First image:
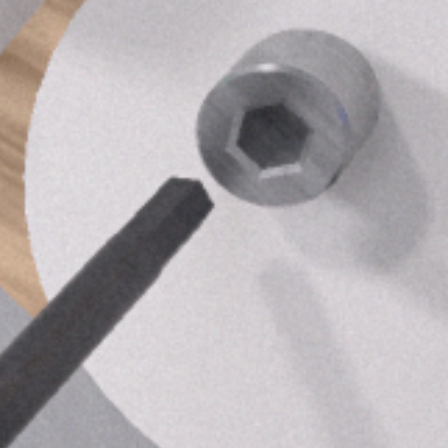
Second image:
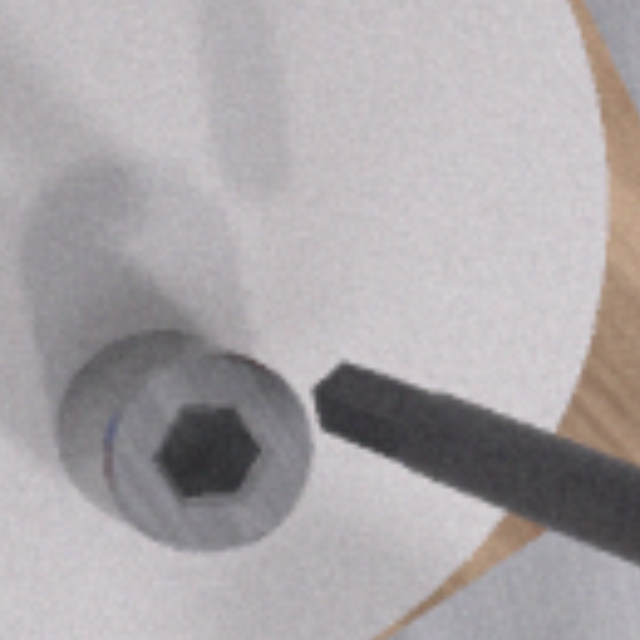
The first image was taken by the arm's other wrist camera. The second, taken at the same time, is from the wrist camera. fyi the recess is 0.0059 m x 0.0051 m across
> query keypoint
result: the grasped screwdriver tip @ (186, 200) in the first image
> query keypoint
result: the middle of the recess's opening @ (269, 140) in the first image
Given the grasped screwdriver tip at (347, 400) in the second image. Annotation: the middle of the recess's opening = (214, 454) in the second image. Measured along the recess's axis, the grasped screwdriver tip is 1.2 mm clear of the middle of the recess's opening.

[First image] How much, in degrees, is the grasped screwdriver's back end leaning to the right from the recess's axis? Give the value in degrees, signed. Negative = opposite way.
-1
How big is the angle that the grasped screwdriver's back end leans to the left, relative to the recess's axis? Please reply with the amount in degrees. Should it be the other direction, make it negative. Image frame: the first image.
+1
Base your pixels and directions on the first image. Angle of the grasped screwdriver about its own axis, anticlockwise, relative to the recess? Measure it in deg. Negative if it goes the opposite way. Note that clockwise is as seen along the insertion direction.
-18
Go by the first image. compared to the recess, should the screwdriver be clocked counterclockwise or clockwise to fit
counterclockwise
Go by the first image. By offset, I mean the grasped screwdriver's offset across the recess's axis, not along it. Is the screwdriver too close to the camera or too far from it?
Too far
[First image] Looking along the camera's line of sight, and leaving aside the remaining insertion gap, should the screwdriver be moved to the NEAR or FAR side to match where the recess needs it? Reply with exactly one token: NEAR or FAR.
NEAR
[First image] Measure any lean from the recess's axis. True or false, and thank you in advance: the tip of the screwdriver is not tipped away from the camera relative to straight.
True
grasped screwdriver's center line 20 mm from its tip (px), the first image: (74, 323)
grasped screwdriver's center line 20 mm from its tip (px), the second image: (525, 470)
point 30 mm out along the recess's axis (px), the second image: (462, 576)
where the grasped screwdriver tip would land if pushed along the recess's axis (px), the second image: (339, 396)
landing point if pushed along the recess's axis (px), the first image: (192, 194)
